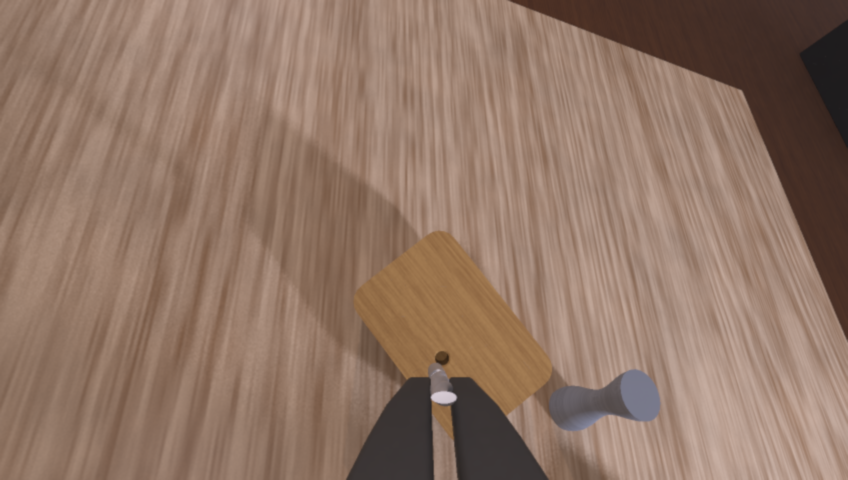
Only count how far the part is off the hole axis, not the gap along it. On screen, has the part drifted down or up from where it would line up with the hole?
Down
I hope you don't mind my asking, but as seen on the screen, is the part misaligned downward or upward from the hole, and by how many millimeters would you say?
Downward, 0.7 mm
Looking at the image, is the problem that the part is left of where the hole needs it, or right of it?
It's left of it.
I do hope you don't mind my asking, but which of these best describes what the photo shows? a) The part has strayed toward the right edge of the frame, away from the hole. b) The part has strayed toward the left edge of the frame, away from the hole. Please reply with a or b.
b
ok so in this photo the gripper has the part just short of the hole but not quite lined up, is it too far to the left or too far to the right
too far to the left
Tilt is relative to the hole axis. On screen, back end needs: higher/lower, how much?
Lower, 3.5°
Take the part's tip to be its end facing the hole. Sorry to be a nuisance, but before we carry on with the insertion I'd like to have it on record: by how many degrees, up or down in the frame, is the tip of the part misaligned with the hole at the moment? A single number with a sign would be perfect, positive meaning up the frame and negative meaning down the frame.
-3.5°
